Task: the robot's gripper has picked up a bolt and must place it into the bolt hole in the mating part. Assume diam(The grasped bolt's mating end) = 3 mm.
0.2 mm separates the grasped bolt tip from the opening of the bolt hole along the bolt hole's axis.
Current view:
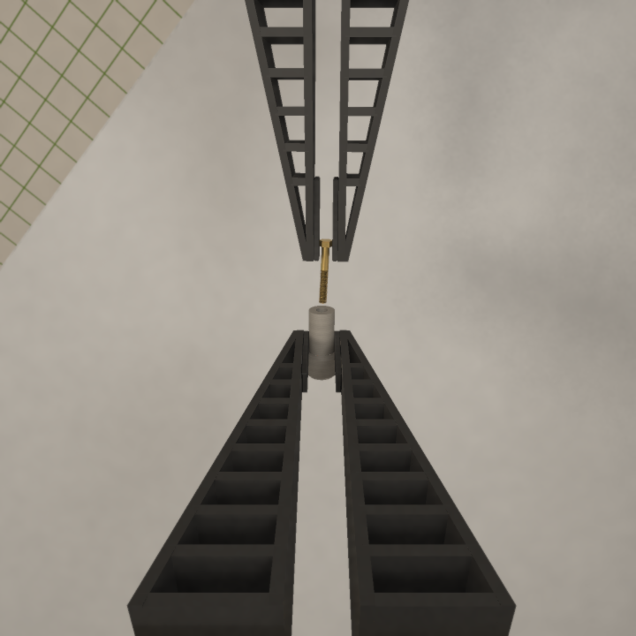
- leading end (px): (322, 302)
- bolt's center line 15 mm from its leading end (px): (324, 263)
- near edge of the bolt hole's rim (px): (321, 312)
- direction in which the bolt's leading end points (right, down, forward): [-0.05, 0.93, 0.36]
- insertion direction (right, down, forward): [0.00, 0.93, 0.36]
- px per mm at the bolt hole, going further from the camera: 1.0
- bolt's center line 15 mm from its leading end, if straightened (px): (322, 263)
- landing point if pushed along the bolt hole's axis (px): (322, 302)

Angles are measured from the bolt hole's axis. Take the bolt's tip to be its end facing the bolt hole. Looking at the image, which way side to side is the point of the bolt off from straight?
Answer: Left

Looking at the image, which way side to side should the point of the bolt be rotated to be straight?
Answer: Right

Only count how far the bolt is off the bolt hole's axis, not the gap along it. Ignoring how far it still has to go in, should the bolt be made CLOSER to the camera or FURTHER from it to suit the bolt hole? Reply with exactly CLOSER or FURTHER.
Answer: CLOSER

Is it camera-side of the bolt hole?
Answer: No.
